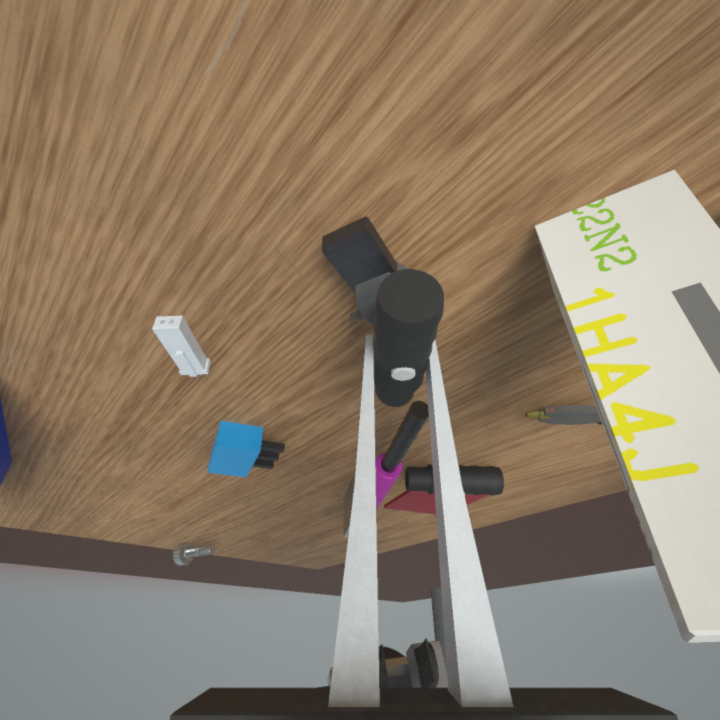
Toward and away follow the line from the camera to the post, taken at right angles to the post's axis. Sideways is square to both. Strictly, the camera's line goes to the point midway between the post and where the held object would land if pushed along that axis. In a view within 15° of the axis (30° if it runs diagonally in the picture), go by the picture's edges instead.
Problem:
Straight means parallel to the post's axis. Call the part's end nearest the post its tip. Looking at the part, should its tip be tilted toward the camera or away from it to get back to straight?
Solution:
toward
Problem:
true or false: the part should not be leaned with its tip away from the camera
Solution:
true
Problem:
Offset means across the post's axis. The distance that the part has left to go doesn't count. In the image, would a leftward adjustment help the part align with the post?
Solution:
No
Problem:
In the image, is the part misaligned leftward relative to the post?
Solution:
Yes
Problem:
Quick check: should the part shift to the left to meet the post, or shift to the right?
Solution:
It should shift to the right.
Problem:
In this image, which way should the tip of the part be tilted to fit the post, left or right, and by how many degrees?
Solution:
Left, 5 degrees
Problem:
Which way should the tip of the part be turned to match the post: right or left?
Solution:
Left
